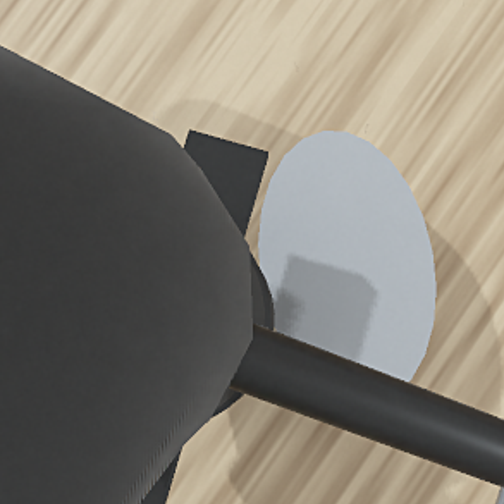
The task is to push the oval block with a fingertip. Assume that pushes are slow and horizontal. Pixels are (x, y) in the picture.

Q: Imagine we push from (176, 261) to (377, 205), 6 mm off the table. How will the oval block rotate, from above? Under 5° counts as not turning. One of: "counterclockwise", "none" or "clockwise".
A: clockwise
